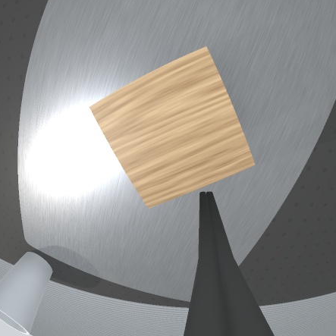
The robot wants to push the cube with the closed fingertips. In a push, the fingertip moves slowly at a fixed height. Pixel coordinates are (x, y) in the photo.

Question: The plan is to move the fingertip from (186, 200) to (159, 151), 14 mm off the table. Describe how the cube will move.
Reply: It slides, and turns clockwise by about 20° (seen from above).
